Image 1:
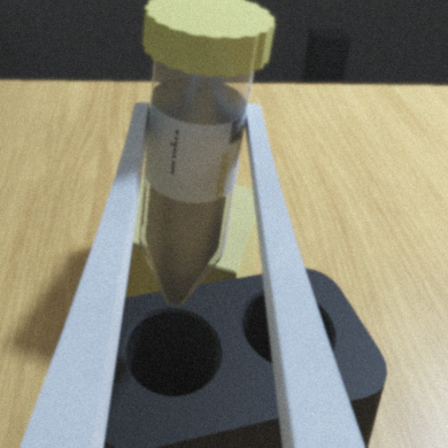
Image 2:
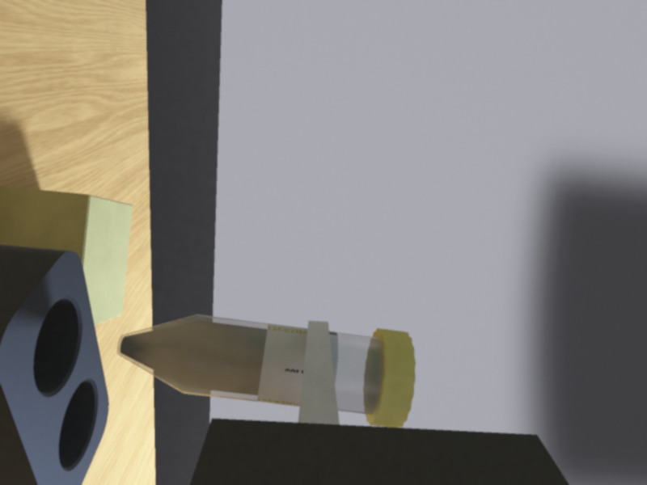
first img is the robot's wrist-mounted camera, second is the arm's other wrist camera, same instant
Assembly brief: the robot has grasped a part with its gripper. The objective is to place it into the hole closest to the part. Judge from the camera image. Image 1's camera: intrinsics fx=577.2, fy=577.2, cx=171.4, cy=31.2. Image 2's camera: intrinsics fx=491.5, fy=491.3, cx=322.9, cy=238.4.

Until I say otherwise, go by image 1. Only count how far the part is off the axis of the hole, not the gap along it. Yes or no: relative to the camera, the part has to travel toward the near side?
Yes
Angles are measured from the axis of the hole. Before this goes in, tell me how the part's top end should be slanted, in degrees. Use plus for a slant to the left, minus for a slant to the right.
+3°
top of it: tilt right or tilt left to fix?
left
